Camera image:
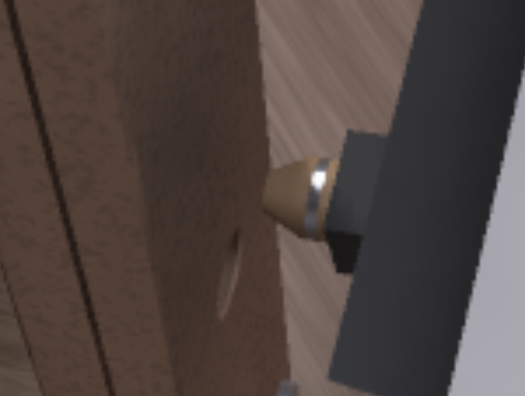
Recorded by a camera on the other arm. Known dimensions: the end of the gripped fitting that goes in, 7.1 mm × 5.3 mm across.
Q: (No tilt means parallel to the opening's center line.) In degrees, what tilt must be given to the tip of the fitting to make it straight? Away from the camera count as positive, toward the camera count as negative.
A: -5°
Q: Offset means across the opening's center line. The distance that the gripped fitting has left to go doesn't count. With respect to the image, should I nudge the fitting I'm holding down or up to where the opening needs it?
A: down
